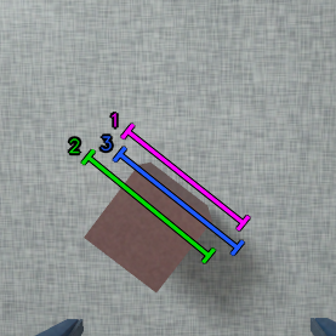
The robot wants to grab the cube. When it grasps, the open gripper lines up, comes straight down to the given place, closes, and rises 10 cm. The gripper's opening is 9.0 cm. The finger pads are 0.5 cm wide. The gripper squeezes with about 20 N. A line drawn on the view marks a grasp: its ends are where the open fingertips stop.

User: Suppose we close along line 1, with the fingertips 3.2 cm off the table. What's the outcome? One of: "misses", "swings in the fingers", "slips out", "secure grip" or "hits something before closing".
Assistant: misses
